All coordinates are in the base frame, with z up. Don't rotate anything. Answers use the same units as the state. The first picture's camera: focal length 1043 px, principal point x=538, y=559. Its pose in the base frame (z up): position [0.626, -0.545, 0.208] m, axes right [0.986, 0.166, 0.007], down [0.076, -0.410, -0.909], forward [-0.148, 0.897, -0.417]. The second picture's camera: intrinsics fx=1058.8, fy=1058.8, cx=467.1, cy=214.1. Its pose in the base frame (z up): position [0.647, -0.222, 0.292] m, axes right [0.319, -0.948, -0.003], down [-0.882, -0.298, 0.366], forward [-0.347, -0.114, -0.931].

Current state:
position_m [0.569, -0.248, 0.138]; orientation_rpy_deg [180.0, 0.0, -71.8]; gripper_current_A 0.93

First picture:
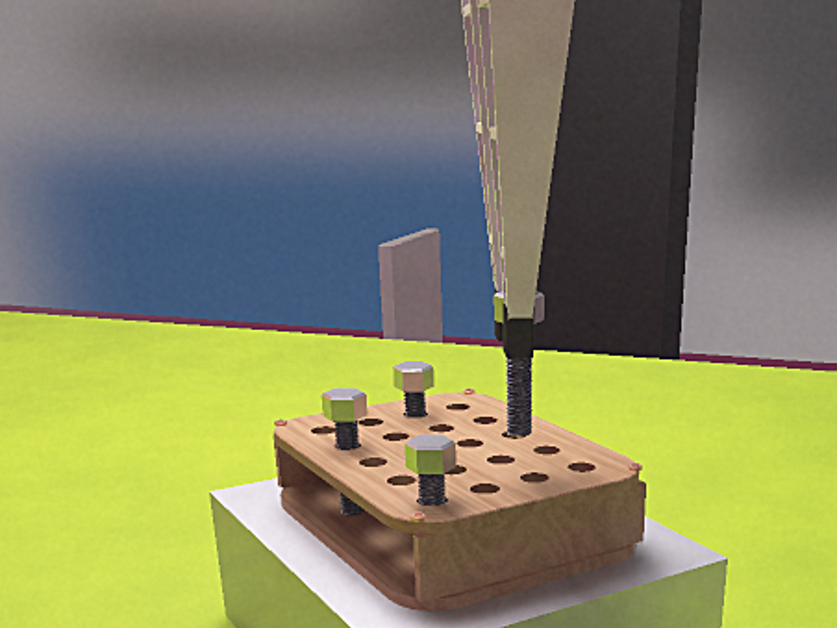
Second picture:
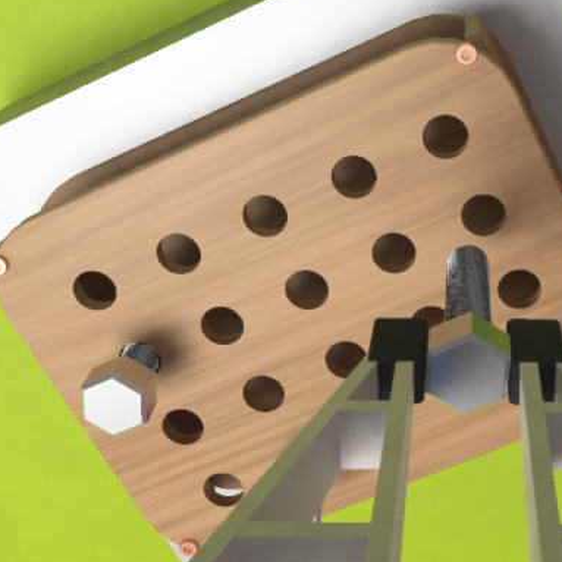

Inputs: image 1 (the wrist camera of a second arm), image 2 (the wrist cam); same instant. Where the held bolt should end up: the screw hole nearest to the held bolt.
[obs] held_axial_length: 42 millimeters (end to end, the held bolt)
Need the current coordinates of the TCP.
[0.569, -0.248, 0.138]
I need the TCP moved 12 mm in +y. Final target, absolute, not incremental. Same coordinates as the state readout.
[0.569, -0.236, 0.138]
